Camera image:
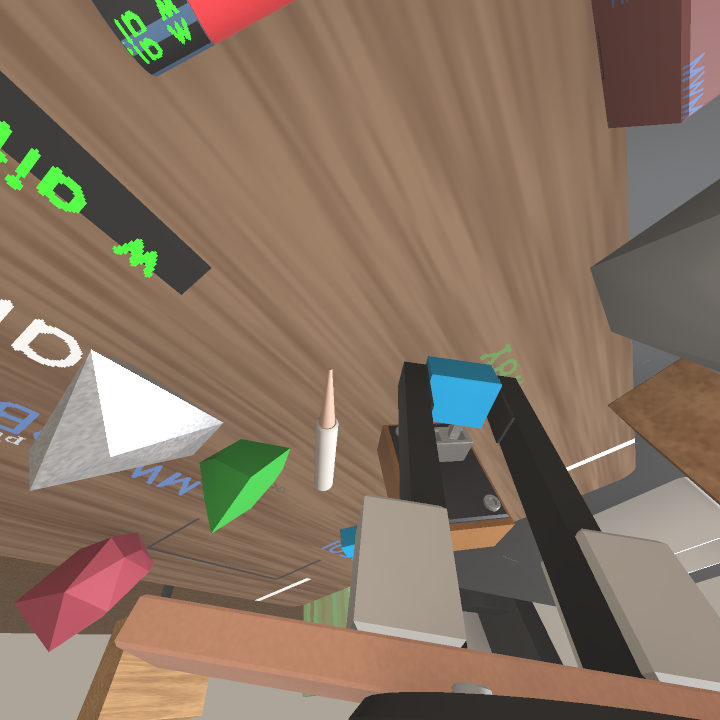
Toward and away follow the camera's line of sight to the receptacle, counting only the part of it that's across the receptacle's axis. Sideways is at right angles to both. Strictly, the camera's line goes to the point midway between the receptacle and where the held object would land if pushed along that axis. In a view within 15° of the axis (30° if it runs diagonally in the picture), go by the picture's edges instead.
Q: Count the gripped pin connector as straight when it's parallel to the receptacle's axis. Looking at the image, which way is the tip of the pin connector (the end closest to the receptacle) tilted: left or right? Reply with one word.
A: right
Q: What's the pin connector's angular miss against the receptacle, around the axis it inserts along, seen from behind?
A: 14 degrees clockwise
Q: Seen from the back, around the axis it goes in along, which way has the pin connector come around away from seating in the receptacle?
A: Clockwise
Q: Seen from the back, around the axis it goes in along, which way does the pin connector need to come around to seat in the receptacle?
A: Counterclockwise
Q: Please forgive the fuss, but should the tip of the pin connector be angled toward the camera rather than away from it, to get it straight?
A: No
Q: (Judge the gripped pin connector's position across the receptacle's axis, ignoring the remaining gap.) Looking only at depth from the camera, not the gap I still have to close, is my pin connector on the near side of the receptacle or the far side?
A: It's on the near side.
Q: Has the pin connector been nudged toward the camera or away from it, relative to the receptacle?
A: Toward it
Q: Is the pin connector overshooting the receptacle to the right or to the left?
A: left
